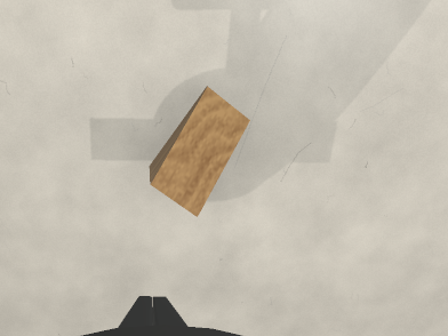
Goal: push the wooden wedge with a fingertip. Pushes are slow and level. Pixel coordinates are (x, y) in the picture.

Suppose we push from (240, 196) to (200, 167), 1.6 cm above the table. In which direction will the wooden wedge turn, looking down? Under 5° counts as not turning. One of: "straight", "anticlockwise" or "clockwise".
straight
